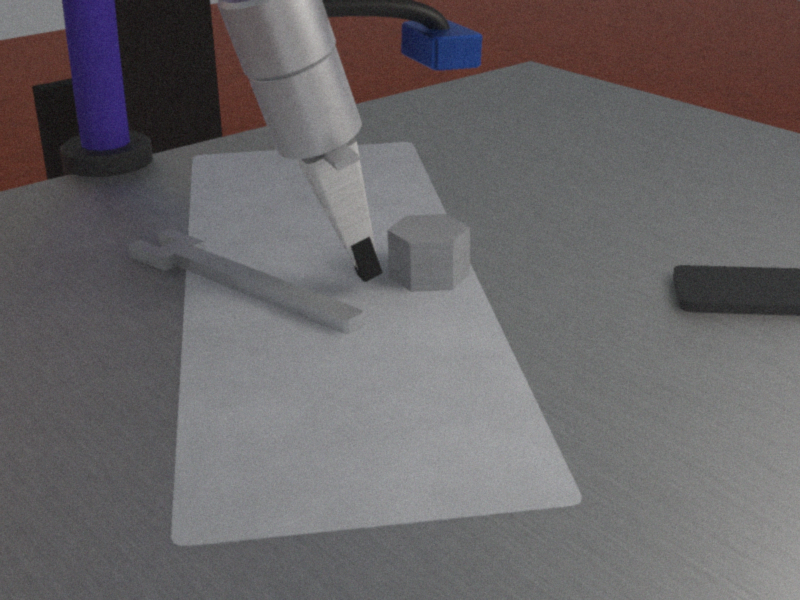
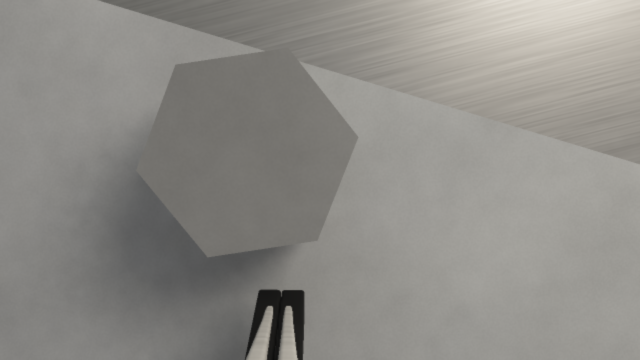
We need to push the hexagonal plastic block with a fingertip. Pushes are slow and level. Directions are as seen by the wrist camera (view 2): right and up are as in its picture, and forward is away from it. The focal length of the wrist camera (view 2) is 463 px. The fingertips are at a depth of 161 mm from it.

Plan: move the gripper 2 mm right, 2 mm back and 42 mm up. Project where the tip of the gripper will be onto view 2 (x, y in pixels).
(286, 188)

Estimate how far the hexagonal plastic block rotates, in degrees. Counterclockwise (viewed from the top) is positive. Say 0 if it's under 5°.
6

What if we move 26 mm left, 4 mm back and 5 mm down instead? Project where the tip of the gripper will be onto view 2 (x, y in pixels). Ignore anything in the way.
(202, 327)
